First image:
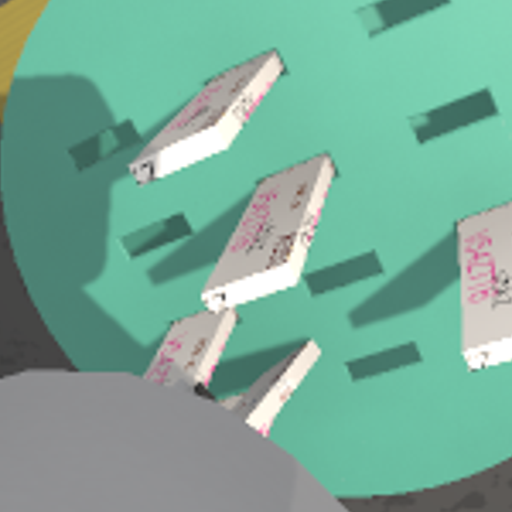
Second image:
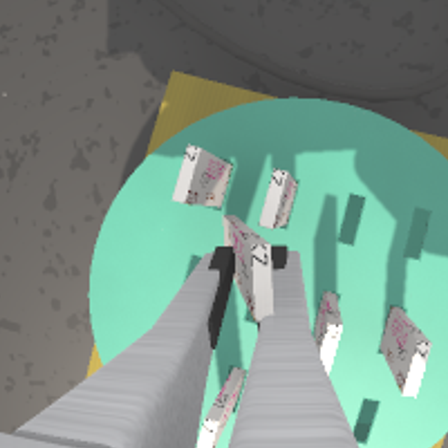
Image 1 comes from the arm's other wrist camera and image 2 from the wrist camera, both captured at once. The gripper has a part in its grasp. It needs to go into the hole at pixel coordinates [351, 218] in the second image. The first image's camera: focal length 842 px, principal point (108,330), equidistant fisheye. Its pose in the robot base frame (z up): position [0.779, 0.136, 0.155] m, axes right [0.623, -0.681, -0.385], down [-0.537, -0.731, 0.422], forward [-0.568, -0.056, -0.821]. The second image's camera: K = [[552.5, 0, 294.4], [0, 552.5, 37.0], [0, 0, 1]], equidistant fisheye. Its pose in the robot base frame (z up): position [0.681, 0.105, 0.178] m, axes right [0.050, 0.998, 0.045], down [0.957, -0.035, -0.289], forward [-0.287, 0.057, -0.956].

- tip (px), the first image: (291,363)
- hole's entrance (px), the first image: (155,237)
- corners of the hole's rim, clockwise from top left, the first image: (118,240), (181,213), (192,234), (129,259)
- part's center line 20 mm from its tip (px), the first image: (266,394)
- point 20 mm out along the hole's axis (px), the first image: (126,276)
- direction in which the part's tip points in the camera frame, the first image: [0.45, -0.28, 0.85]
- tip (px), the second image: (229,237)
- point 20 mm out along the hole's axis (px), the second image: (355,219)
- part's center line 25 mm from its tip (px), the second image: (235,246)
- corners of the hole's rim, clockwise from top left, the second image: (350,193), (365,196), (353,244), (337,240)
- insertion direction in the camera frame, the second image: [0.04, 0.31, 0.95]
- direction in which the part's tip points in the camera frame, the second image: [-0.19, 0.25, 0.95]
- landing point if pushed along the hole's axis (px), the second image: (231,236)
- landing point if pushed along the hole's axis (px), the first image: (293,354)

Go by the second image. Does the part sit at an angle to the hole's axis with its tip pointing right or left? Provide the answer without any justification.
left

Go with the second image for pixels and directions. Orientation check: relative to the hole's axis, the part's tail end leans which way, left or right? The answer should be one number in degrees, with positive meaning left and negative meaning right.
-13

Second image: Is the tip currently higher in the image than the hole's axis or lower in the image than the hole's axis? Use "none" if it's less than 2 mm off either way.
lower

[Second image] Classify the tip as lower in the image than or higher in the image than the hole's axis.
lower

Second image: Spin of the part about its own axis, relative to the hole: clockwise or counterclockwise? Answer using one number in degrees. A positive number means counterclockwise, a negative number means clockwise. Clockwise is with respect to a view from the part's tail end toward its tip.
17

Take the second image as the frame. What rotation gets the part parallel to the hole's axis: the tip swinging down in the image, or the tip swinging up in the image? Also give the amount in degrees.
4 degrees down

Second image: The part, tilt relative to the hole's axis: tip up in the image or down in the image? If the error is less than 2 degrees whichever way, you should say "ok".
up

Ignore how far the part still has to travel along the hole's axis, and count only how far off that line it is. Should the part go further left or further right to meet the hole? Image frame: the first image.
left

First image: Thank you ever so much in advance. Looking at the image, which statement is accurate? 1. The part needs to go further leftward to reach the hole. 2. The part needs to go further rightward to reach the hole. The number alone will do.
1

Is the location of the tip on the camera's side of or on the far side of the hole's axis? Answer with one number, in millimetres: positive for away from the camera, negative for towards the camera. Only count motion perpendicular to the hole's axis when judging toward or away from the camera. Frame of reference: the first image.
11.9

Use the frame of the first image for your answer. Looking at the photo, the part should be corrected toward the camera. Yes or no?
Yes
